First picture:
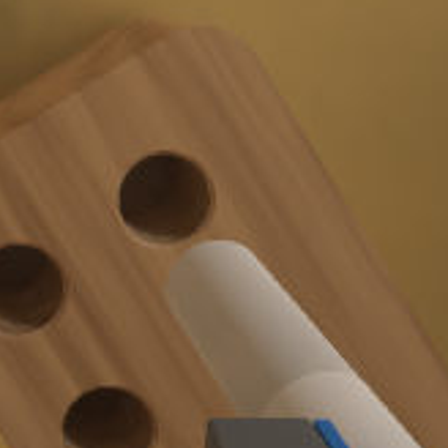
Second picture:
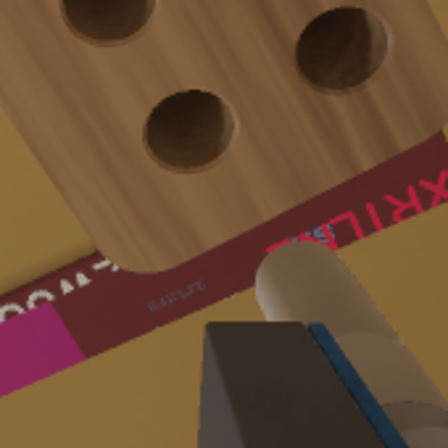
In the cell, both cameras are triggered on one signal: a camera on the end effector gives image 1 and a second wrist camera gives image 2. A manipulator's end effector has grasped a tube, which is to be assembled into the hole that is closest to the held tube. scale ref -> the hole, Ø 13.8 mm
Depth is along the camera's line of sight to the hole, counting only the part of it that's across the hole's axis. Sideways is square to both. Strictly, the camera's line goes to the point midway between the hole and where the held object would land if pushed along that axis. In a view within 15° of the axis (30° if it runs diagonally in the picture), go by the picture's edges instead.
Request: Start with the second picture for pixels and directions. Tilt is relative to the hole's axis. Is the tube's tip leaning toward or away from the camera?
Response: It's leaning away from the camera.
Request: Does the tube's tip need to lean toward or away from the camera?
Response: It needs to lean toward the camera.
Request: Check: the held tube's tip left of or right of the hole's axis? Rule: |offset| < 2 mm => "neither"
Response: Right
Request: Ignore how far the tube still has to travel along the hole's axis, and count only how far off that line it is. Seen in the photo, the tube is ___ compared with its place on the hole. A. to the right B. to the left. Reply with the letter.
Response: A
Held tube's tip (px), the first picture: (210, 279)
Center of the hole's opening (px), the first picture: (165, 200)
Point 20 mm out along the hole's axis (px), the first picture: (200, 233)
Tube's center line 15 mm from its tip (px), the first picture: (269, 359)
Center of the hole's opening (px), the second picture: (191, 131)
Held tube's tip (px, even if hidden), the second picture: (301, 283)
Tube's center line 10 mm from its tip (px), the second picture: (323, 320)
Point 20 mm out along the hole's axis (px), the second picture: (227, 204)
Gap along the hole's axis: 38 mm
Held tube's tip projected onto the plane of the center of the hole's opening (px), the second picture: (214, 127)
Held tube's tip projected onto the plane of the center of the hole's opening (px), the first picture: (140, 205)
